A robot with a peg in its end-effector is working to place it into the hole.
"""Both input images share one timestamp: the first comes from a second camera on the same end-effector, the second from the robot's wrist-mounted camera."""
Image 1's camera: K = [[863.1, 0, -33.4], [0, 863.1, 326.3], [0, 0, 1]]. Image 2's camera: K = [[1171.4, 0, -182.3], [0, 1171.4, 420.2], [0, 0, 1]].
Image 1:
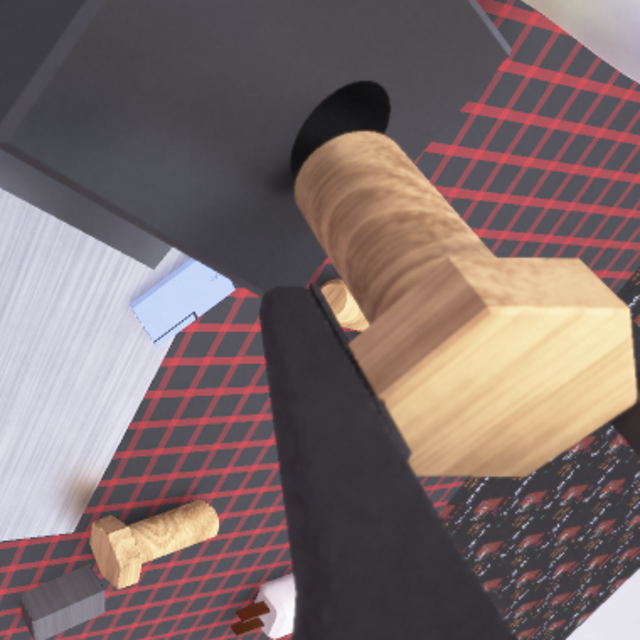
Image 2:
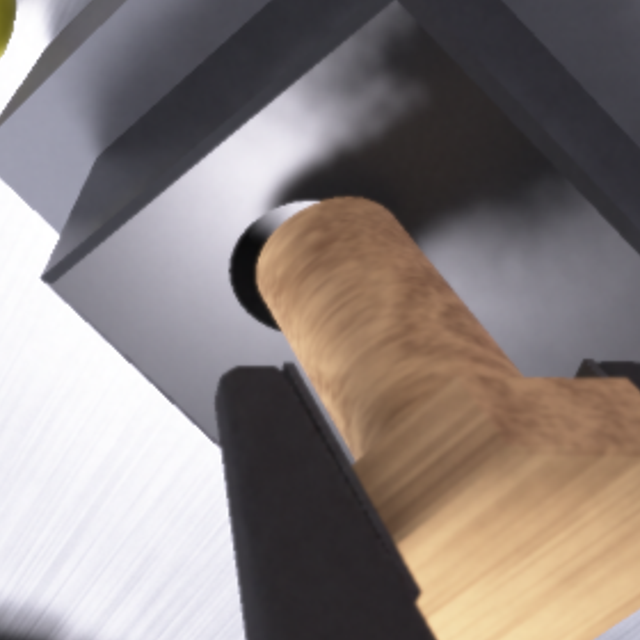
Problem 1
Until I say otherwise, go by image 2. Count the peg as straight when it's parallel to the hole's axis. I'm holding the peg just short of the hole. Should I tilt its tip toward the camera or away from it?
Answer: Away from the camera.
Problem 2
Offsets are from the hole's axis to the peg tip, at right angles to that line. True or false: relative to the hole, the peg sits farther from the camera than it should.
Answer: False
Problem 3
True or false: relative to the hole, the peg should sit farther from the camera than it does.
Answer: True
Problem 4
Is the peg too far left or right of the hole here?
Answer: right
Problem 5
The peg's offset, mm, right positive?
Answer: 1 mm
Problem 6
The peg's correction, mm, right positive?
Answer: -1 mm
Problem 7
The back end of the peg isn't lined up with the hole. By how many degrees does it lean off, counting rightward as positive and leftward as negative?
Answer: +21°
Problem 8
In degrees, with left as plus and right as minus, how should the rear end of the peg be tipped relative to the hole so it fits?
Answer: +21°
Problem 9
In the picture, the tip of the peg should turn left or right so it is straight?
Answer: right
